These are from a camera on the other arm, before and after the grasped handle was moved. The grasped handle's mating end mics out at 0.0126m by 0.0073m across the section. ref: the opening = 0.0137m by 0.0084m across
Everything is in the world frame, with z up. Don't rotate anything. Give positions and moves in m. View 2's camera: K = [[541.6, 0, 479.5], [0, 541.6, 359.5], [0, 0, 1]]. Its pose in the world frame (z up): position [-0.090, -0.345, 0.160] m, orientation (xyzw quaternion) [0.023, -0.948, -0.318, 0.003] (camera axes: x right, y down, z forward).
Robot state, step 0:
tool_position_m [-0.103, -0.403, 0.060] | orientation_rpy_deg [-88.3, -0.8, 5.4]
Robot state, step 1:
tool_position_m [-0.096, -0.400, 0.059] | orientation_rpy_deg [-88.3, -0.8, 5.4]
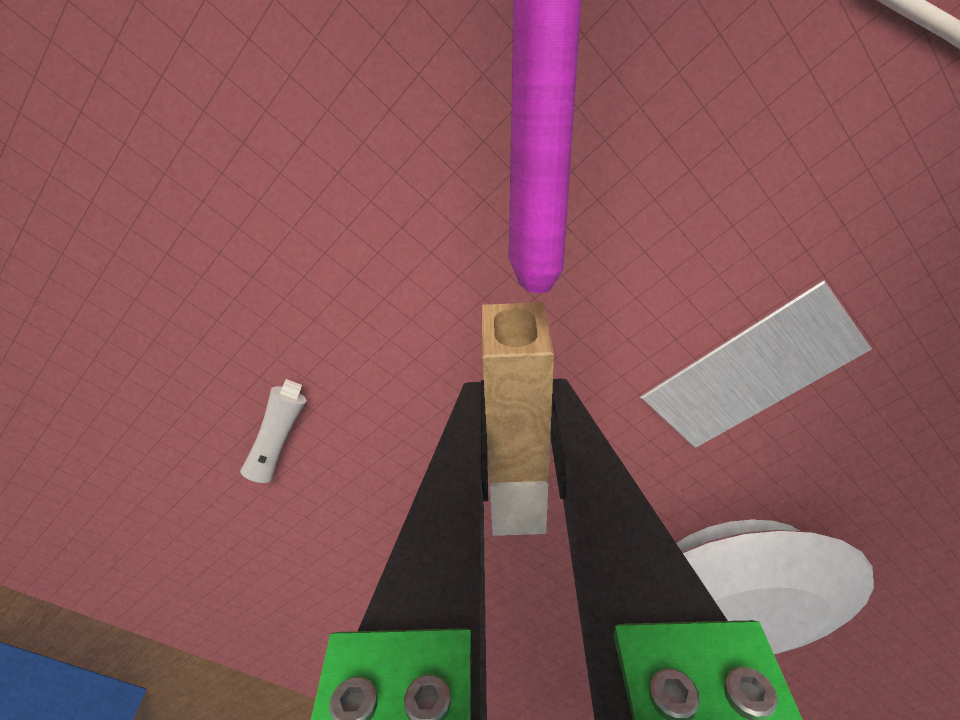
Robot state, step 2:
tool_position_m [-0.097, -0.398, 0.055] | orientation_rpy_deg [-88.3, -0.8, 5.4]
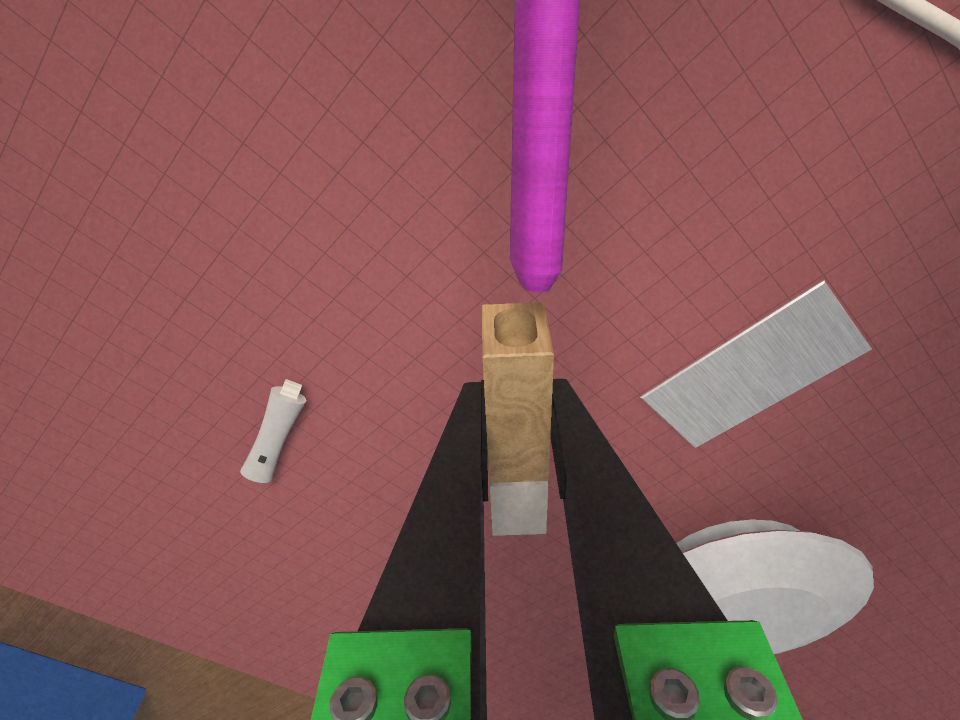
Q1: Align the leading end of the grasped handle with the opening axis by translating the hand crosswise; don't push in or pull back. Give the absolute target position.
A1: [-0.094, -0.398, 0.051]

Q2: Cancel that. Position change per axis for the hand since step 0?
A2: [0.006, 0.005, -0.005]
